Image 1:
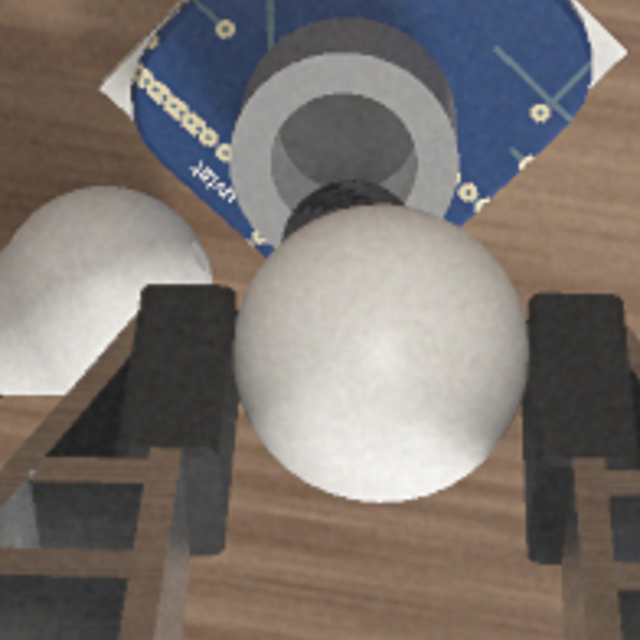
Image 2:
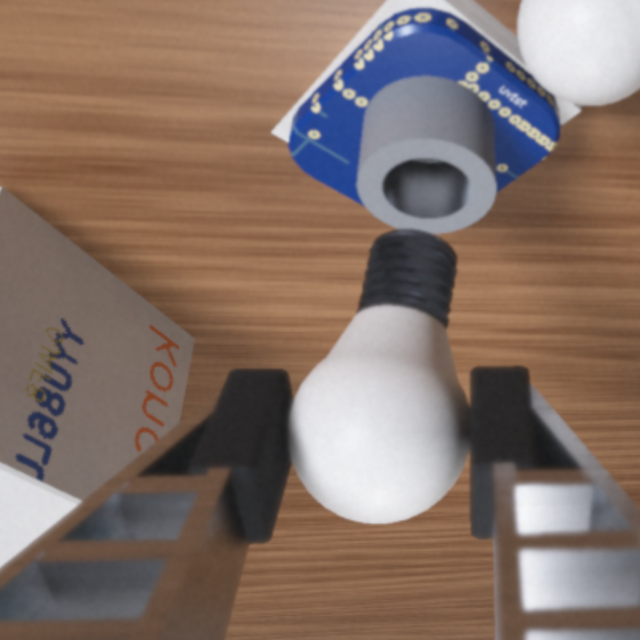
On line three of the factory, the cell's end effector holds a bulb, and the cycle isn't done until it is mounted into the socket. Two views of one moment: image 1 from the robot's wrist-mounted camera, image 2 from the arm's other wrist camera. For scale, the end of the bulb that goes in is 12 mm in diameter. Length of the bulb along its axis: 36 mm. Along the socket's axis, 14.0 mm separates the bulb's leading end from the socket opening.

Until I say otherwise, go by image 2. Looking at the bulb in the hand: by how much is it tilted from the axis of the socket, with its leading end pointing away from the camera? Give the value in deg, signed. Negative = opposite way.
-3
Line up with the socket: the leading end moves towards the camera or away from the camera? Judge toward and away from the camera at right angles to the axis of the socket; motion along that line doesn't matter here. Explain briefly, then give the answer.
Image 2: leading end at [415, 253], socket at [427, 189]
Image 1: leading end at [350, 246], socket at [343, 164]
Let g be the gap along the axis, d the offset away from image 2's camera, and s the offset to the right in image 2
s ≈ -1.3 mm
In image 2 it looks 8.6 mm out along the axis: 0.74 g + 0.68 d + 0.01 s = 8.6
In image 1 it looks 6.7 mm out along the axis: 0.31 g - 0.95 d = 6.7
Solving: g = 13.9 mm, d = -2.5 mm
Answer: away
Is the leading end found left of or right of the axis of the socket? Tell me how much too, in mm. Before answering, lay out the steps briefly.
Leading end at [415, 253], socket at [427, 189]
Gap along the axis ≈ 14.0 mm
Pushed straight in, it lands at [419, 177]
Its miss has a component of 8.7 px left
Scale that way ≈ 6.91 px/mm
Offset = 8.7 / 6.91 = 1.3 mm
Answer: 1.3 mm left
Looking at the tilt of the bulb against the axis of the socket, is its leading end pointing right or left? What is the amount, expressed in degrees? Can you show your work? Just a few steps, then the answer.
Leading end at [415, 253]
30 mm back along its center line: [374, 468]
If it were straight, that would be at [404, 465]
The difference has a component of 30.3 px left
At about 8.97 px/mm, that's 30.3 / 8.97 = 3.4 mm
Its back end leans asin(3.4 / 30) = 7° that way, so its leading end points right
Answer: 7° right
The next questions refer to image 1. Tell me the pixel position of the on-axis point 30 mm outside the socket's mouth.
[330, 286]
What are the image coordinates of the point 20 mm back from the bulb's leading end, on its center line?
[373, 327]
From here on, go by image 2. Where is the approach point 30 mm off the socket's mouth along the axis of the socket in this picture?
[419, 367]
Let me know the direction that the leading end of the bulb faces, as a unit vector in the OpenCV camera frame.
[0.09, -0.84, 0.53]
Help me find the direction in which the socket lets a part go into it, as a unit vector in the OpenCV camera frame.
[-0.03, -0.82, 0.57]
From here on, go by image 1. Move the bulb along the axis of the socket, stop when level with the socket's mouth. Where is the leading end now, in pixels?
[354, 192]
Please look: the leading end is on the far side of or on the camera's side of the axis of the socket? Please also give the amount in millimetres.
2.5 mm to the far side
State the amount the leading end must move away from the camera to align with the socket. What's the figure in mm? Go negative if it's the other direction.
-2.5
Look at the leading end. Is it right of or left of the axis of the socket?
right
